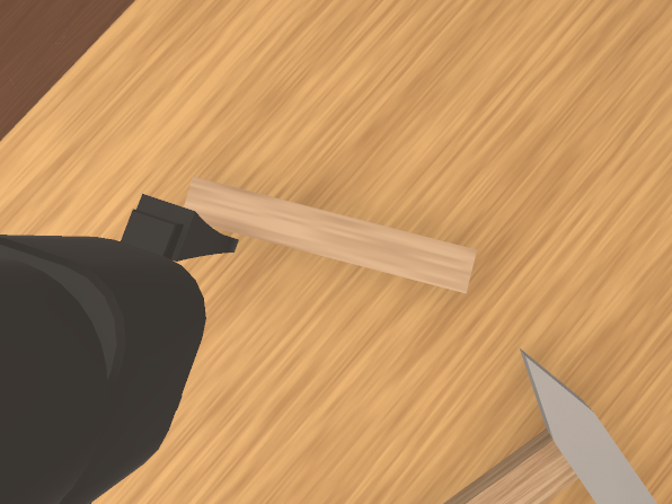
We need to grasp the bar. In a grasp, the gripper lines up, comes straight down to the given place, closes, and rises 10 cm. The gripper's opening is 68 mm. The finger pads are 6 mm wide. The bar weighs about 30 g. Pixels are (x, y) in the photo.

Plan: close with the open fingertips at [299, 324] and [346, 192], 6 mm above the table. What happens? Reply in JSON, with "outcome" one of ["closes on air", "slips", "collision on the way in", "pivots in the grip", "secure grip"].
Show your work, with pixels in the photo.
Way in: clear.
The fingers overlap it by 12 mm from their tips.
Width at the pads: 20 mm
Once gripped, the pads press on it head-on.
Weight: about 30 g
Center of mass: [331, 234], 0 mm horizontally from the middle of where it's gripped
The pads can hold that.
Answer: {"outcome": "secure grip"}
